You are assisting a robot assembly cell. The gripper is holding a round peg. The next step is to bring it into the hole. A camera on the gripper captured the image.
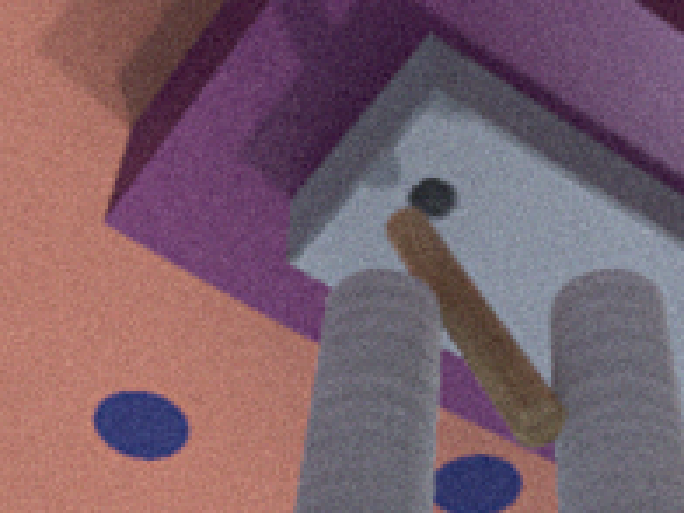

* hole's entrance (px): (432, 199)
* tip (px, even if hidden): (405, 224)
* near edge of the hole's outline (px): (431, 179)
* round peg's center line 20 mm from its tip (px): (464, 312)
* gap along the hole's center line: 5.4 mm
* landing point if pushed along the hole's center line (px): (403, 197)
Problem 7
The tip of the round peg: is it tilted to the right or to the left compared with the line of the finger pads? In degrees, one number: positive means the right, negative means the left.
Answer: -20
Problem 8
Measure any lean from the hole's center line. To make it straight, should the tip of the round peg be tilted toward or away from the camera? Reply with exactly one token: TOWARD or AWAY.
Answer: TOWARD
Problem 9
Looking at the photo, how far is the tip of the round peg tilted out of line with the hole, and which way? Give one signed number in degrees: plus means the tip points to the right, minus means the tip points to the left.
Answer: -15°
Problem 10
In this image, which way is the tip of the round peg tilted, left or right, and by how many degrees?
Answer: Left, 15 degrees
